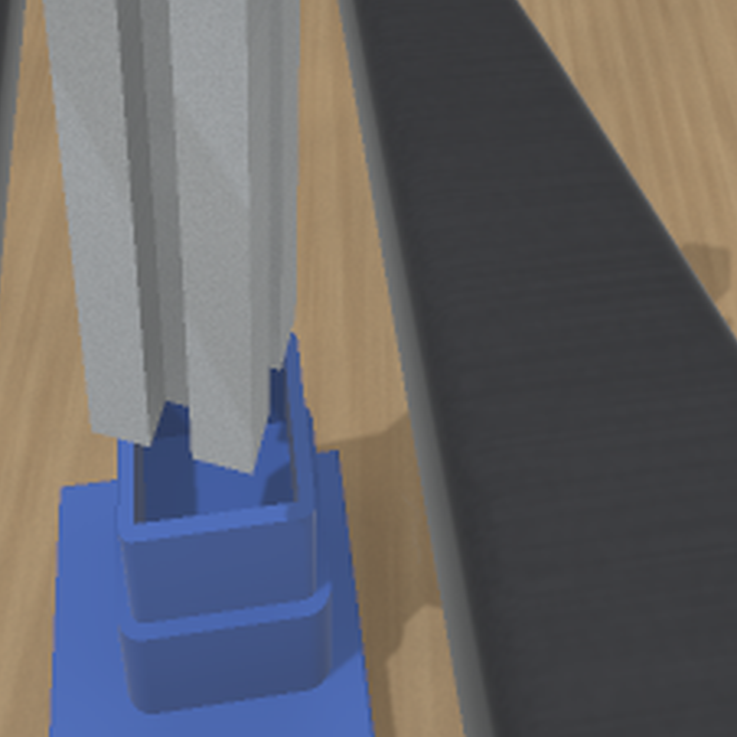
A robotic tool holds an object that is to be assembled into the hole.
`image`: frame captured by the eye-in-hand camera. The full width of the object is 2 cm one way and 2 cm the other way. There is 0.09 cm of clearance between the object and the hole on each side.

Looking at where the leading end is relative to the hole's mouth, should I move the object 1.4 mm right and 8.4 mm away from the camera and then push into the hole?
Not yet. Twist the object 21 degrees counterclockwise, as seen from its back end. Then make that move, and push it straight in.
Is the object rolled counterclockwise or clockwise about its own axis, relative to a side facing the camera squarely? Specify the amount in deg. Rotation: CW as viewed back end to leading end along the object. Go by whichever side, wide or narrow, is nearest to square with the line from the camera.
clockwise, 21 degrees
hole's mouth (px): [213, 428]
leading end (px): [197, 371]
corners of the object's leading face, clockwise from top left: [149, 279], [295, 315], [252, 474], [91, 431]
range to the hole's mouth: 22.4 cm
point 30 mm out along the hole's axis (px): [202, 295]
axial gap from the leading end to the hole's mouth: 27.8 mm
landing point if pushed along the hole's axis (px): [208, 494]
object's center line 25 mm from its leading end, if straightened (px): [186, 242]
